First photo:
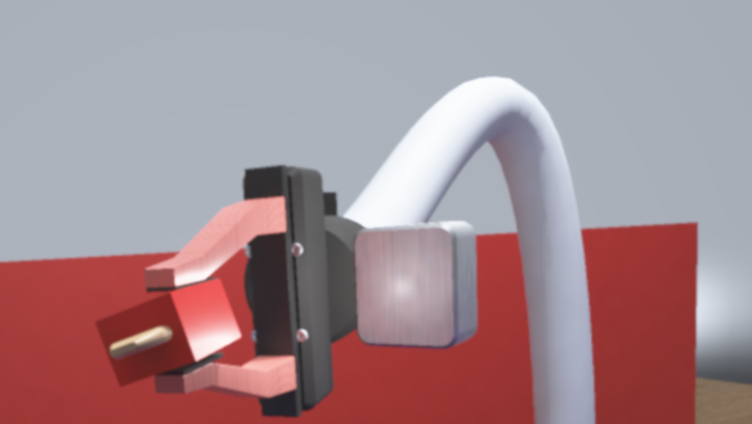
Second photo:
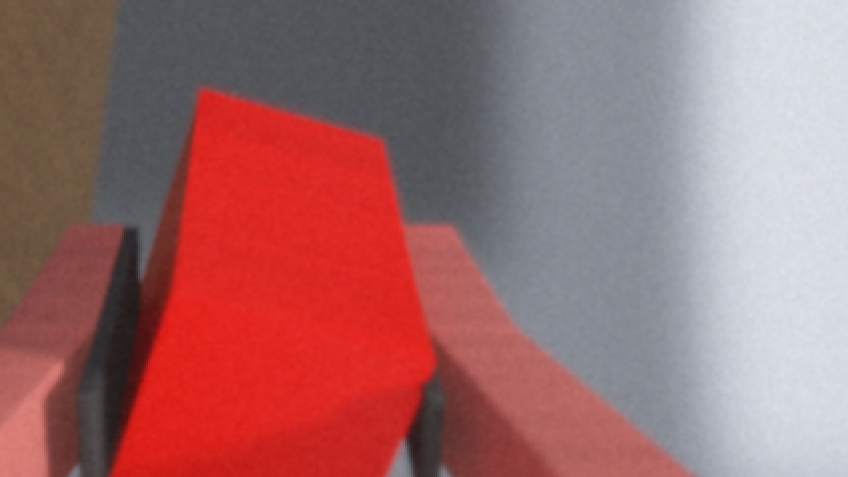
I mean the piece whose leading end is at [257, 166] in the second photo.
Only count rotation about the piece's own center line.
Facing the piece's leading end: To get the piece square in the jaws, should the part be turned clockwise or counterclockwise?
Clockwise
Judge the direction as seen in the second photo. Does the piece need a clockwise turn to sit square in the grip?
No
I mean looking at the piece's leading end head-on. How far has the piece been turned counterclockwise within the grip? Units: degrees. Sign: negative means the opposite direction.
17
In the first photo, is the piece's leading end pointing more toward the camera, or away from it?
Toward
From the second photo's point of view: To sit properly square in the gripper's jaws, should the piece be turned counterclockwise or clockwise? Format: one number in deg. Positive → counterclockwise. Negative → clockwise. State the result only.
17
